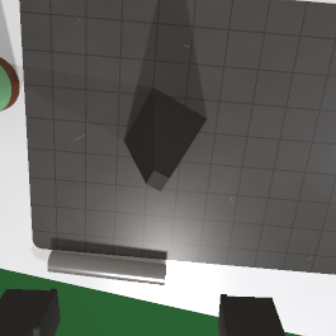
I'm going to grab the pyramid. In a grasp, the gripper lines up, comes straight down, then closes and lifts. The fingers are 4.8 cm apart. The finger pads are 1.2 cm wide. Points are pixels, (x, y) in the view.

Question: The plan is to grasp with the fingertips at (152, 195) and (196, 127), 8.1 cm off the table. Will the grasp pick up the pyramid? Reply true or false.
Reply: true
